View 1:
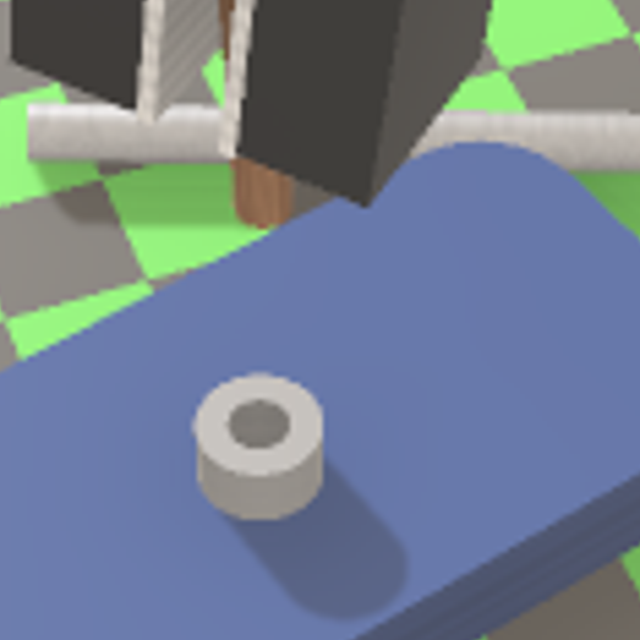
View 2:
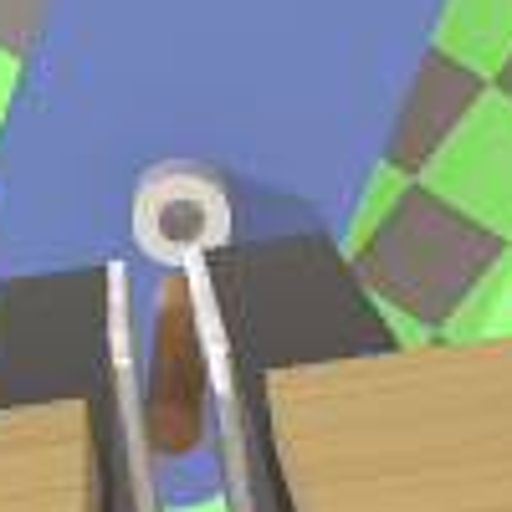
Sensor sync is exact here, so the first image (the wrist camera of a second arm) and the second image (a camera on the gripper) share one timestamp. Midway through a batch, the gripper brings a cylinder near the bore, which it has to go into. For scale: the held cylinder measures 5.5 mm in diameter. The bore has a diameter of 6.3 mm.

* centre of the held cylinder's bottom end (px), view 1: (263, 207)
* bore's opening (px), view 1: (259, 424)
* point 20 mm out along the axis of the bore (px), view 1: (255, 293)
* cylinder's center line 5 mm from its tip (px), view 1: (261, 169)
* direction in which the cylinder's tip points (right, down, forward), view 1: [0.06, 0.62, 0.78]
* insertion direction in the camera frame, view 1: [0.03, 0.61, 0.79]
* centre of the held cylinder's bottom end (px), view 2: (181, 294)
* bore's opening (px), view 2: (181, 221)
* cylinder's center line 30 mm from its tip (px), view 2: (173, 416)
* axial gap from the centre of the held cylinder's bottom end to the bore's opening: 29.9 mm
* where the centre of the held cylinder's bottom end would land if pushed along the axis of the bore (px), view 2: (179, 207)
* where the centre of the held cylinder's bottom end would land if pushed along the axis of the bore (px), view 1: (267, 410)

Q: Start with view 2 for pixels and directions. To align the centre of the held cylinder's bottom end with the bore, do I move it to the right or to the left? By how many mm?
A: right, 0.3 mm

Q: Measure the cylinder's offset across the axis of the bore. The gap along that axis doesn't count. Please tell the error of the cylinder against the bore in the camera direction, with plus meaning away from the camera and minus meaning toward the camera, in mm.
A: -2.0 mm

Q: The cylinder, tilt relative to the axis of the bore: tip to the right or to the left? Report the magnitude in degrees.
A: right, 2 deg

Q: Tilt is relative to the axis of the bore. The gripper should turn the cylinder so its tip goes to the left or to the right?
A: So the tip goes to the left.

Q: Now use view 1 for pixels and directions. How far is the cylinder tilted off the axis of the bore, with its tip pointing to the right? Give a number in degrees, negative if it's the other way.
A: +2
